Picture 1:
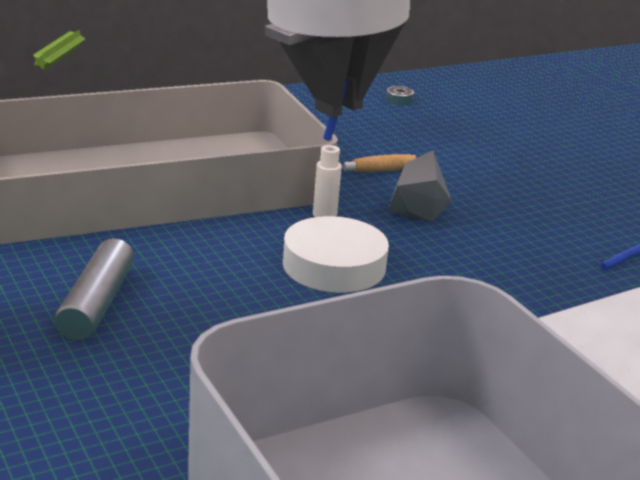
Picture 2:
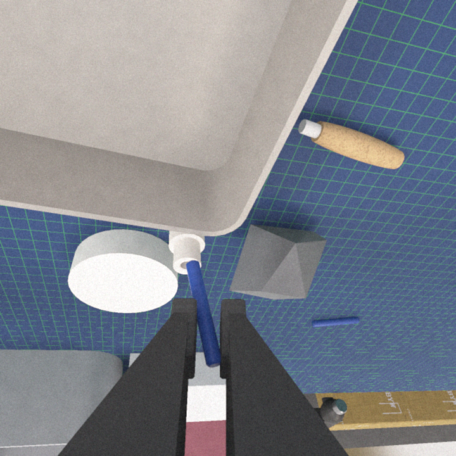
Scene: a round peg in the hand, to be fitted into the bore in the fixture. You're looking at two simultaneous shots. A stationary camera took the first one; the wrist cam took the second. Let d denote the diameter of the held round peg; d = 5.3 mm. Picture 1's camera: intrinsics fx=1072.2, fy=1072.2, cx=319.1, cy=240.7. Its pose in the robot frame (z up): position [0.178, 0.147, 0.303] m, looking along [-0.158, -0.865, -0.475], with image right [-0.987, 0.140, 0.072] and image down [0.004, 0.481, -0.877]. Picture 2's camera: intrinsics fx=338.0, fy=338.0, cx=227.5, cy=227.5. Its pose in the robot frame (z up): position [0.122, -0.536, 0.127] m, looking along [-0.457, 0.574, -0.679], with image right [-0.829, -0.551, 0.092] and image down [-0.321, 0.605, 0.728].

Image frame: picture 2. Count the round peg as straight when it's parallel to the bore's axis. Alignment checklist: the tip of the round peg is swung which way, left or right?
left
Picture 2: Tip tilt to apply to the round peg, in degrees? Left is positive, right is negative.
-9°
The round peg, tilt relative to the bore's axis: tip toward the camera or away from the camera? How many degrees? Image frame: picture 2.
Toward, 5°
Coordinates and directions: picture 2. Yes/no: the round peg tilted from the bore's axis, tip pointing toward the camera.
Yes
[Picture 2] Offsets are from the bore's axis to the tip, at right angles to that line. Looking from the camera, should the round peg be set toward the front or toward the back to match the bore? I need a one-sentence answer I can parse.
It should be set toward the back.
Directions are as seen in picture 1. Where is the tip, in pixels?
[326, 139]
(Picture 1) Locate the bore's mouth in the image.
[330, 148]
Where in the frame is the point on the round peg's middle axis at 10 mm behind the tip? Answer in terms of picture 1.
[331, 124]
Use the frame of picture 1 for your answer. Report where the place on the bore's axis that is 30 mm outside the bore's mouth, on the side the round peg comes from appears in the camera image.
[334, 102]
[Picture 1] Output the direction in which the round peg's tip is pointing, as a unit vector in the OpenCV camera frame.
[-0.26, 0.86, 0.44]
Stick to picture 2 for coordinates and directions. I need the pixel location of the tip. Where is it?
[192, 262]
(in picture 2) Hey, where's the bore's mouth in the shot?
[187, 266]
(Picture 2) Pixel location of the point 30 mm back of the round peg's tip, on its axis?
[209, 338]
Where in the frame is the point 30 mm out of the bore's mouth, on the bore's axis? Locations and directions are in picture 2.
[188, 337]
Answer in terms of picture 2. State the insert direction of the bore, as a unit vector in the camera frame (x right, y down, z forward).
[-0.09, -0.73, 0.68]
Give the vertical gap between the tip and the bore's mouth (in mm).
3.2 mm
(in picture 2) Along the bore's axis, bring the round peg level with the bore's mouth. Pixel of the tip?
[192, 256]
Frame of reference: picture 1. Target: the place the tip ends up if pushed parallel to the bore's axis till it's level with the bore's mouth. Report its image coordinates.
[326, 144]
